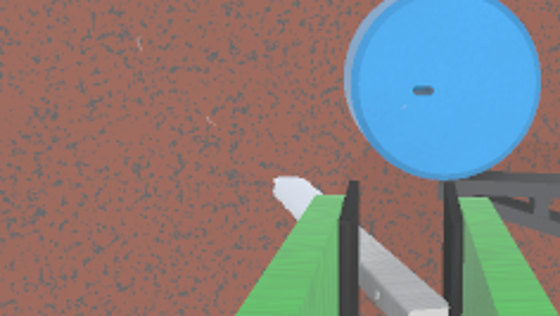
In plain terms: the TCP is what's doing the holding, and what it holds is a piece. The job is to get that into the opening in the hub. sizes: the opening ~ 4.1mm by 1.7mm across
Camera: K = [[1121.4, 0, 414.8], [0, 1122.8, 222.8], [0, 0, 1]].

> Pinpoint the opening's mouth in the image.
[423, 90]
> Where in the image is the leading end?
[282, 180]
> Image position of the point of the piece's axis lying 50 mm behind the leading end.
[345, 240]
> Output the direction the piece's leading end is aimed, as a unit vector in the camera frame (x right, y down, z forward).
[-0.29, -0.21, 0.93]
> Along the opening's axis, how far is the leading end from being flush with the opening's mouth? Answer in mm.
Unclear when looking along the axis: about 0 to 11 mm. A side view would settle it.
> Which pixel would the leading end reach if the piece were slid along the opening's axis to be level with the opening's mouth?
[282, 176]
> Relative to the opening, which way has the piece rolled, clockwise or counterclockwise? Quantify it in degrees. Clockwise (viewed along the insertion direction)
Can't tell exactly from this view: somewhere between 17 degrees clockwise and 14 degrees counterclockwise. A closer look or another angle would help.
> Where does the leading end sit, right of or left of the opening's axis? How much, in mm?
left, 27 mm
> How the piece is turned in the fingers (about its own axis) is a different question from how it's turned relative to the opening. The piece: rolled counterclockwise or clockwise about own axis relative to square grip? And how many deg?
Hard to tell from this view: probably between 7 degrees clockwise and 23 degrees counterclockwise. A closer look or another angle would help.
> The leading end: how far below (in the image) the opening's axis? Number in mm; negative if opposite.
16
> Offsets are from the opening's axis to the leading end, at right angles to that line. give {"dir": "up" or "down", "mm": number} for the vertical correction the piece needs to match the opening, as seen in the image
{"dir": "up", "mm": 16}
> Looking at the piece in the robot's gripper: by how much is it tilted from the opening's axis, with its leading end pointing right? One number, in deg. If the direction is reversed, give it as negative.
-8
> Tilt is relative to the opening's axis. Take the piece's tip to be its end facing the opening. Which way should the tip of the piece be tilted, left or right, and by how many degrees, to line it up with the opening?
Right, 8 degrees
